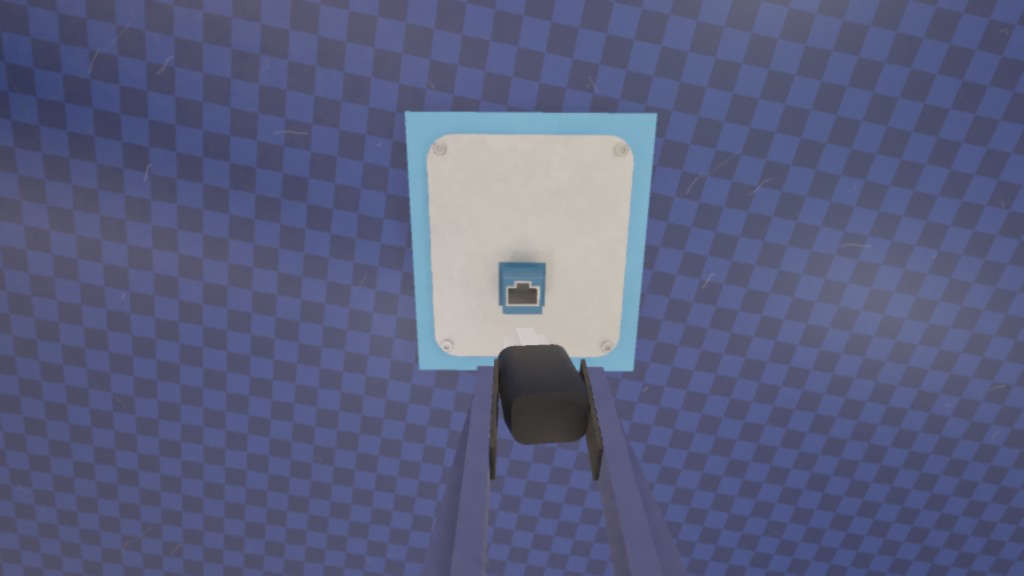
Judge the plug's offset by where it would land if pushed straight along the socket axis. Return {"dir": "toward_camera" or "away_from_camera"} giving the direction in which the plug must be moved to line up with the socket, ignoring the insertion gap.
{"dir": "away_from_camera"}
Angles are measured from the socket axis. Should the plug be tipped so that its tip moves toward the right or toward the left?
Its tip should move toward the right.
